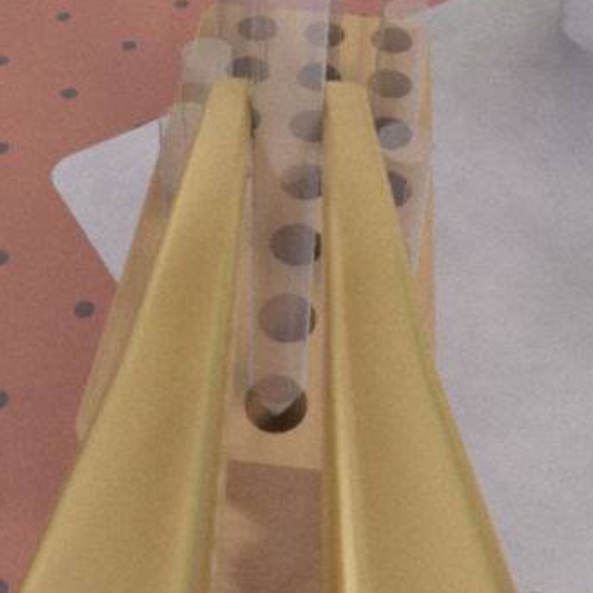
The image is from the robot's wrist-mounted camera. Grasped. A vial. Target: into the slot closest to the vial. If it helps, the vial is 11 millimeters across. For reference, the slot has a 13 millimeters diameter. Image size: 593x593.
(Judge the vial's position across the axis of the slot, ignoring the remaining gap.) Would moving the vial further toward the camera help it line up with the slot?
No
